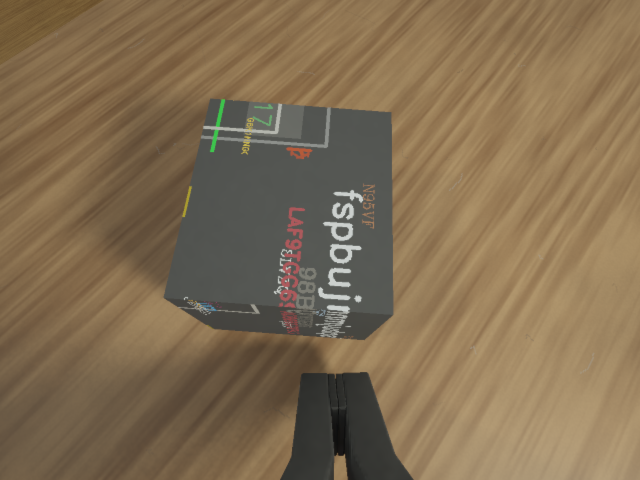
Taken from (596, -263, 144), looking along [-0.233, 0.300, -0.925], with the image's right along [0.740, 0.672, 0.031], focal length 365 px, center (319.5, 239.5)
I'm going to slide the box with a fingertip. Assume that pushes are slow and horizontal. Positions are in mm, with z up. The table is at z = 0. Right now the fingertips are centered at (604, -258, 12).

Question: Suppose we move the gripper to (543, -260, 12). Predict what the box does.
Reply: It slides, and turns clockwise by about 30° (seen from above).

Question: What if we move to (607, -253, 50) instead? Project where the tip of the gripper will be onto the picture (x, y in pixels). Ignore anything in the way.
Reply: (368, 391)
